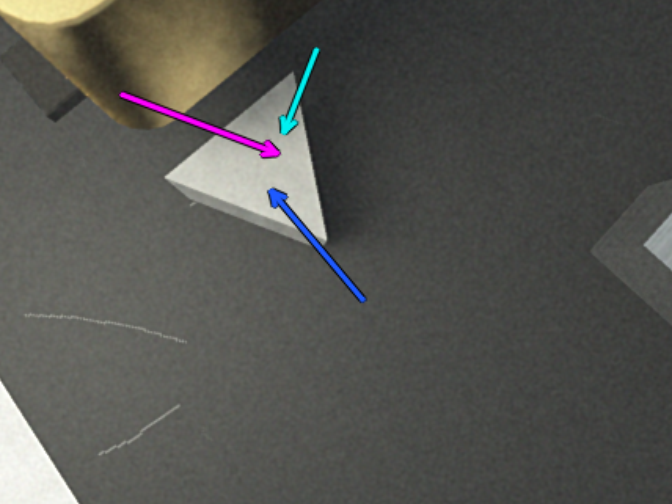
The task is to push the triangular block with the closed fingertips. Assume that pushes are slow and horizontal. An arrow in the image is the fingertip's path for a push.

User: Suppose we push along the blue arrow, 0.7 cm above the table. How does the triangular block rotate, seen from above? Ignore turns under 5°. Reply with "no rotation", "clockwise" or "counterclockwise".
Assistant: no rotation
